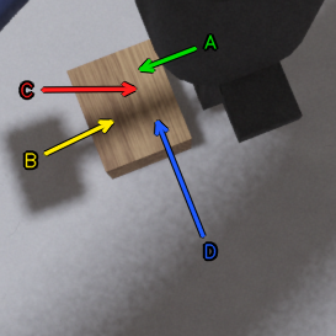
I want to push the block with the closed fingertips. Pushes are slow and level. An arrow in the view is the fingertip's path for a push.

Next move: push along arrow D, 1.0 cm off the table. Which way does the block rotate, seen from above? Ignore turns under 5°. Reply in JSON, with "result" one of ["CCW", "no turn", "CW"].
{"result": "CCW"}
